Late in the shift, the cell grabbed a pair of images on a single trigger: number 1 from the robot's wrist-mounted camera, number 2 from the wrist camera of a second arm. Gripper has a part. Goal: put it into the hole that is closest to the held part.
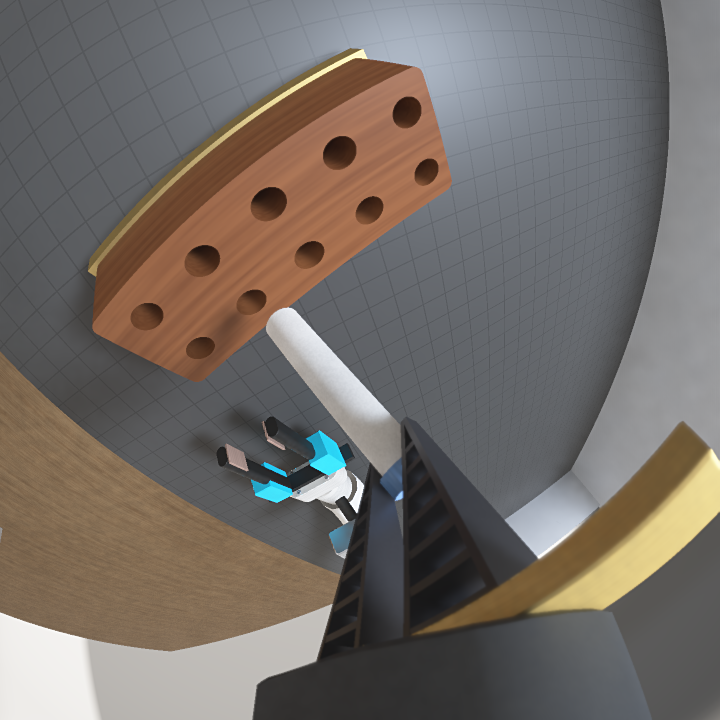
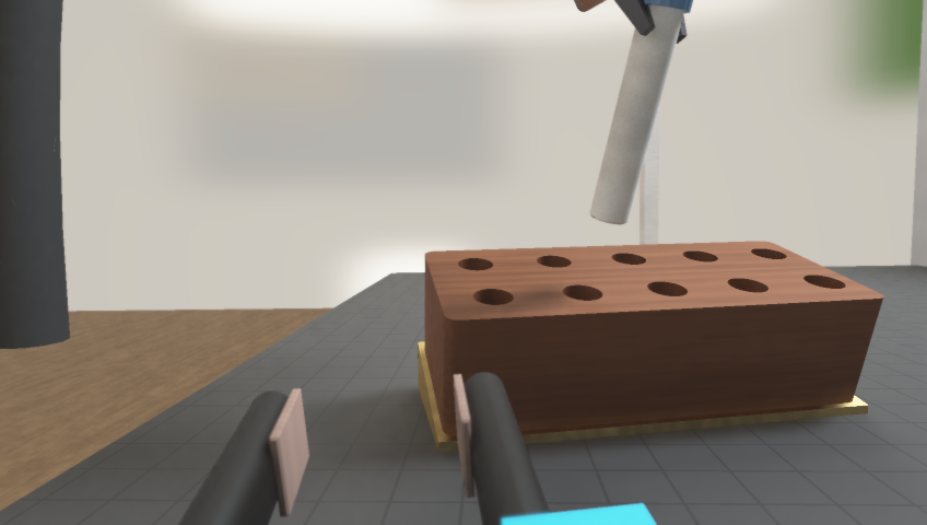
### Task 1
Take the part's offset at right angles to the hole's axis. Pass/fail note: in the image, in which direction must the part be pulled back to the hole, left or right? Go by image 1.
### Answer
Left
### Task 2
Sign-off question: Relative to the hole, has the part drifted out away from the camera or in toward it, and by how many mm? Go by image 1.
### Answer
In toward the camera, 9.0 mm
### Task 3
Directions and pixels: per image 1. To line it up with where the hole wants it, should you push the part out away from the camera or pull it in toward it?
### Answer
Push out
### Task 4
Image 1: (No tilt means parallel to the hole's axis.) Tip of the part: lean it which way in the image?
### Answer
Right
